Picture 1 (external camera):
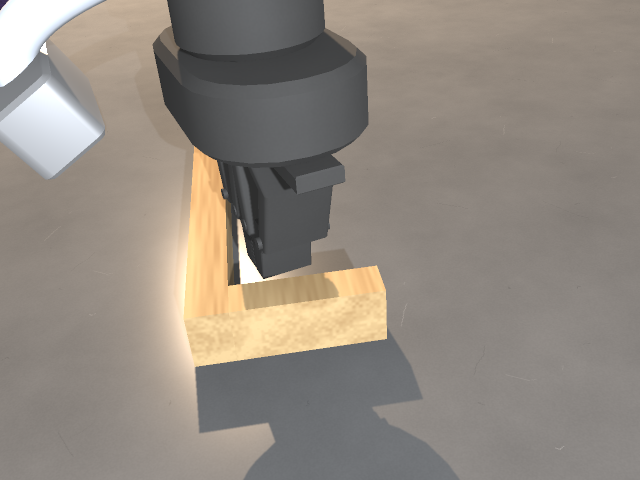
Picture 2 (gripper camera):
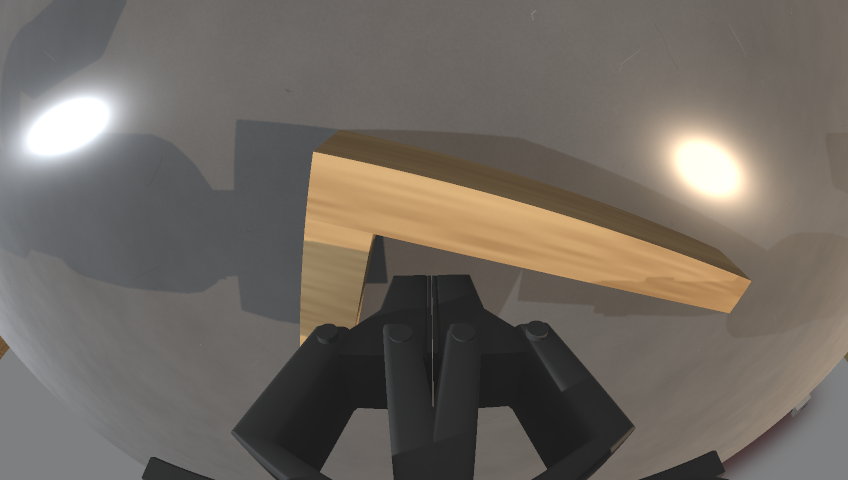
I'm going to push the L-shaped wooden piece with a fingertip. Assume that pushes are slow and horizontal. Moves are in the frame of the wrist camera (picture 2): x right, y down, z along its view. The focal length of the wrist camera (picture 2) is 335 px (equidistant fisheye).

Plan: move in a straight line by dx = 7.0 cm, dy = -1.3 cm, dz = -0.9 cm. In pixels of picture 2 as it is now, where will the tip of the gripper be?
[663, 255]

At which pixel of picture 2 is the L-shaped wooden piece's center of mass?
[525, 253]

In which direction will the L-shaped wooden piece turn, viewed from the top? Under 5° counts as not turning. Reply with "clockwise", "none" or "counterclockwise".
counterclockwise

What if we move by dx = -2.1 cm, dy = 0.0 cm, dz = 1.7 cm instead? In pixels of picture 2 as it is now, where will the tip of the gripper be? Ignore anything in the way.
[367, 294]

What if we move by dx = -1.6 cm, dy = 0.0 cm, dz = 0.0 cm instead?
[375, 304]

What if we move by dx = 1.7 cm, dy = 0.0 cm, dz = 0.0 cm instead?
[494, 304]

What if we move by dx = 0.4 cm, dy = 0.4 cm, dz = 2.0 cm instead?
[442, 304]
